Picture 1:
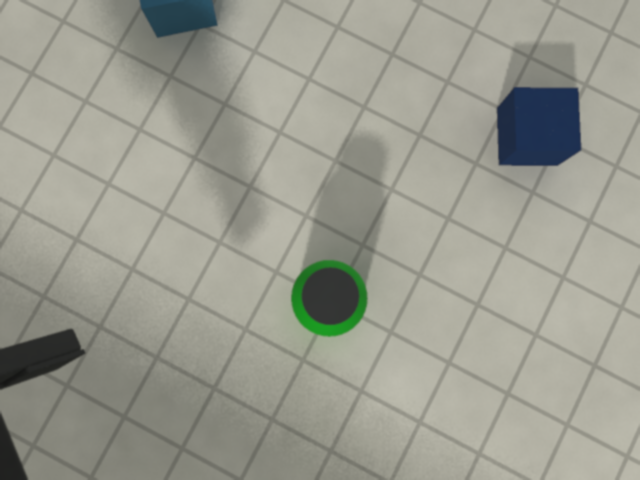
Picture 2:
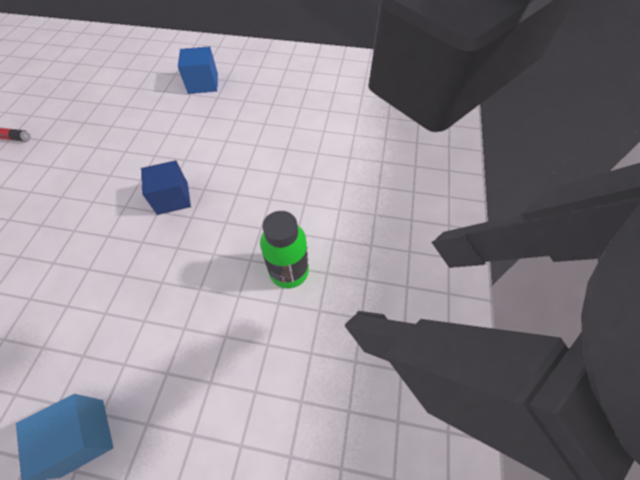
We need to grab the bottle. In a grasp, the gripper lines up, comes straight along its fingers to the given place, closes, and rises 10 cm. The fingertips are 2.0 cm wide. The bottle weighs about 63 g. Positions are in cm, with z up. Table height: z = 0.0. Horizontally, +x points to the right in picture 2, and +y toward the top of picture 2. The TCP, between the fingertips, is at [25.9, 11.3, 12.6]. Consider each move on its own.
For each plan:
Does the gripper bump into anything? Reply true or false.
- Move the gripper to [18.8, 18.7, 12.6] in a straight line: false
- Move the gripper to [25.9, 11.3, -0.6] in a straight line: true
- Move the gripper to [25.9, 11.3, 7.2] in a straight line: false
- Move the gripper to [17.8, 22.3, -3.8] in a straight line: true
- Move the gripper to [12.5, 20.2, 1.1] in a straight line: true
